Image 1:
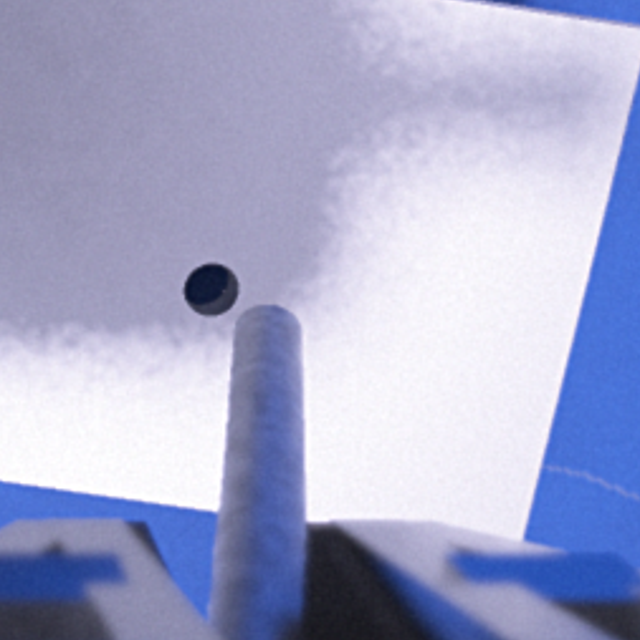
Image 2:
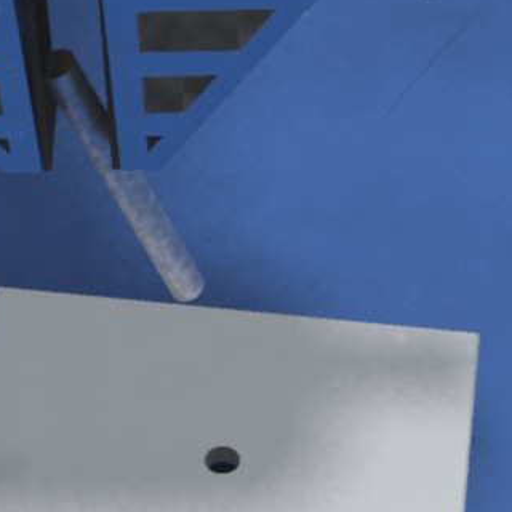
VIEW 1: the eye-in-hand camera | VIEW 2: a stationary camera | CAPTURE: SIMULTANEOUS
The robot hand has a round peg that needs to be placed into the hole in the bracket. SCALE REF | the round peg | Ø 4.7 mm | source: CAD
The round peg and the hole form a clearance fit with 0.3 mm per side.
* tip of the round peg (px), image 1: (268, 334)
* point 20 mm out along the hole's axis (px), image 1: (279, 365)
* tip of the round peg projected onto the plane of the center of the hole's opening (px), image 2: (193, 429)
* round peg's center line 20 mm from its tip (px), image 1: (263, 493)
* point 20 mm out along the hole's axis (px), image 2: (219, 366)
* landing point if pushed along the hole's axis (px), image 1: (169, 229)
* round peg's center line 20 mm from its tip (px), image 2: (135, 198)
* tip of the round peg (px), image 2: (187, 287)
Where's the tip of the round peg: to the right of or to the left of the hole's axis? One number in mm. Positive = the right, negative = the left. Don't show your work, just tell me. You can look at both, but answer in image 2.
-4.0
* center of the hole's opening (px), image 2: (222, 460)
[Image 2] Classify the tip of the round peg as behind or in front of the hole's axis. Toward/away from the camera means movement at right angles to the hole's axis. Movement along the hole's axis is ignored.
behind
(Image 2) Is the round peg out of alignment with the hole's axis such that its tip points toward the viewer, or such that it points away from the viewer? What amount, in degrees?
8° away
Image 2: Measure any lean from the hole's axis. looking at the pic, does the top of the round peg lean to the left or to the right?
left
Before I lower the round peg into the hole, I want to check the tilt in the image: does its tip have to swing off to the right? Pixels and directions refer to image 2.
No
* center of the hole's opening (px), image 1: (211, 289)
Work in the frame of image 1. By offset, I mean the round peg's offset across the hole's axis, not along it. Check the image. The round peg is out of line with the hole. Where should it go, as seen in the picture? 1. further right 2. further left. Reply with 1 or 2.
1
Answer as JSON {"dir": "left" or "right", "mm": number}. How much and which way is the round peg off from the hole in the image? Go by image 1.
{"dir": "left", "mm": 4.2}
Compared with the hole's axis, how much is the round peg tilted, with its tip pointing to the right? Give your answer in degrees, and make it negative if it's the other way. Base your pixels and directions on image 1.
+18
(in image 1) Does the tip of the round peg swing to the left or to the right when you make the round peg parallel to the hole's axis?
left
